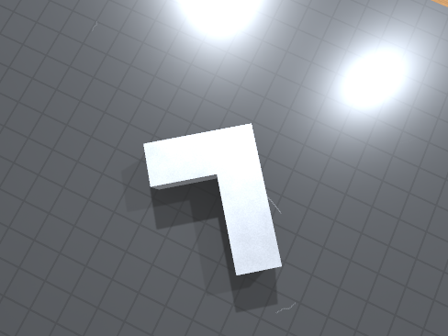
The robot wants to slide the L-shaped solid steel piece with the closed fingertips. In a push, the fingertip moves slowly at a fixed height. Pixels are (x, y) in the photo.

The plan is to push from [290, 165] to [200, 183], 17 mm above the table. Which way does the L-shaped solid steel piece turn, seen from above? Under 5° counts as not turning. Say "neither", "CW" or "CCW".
CCW
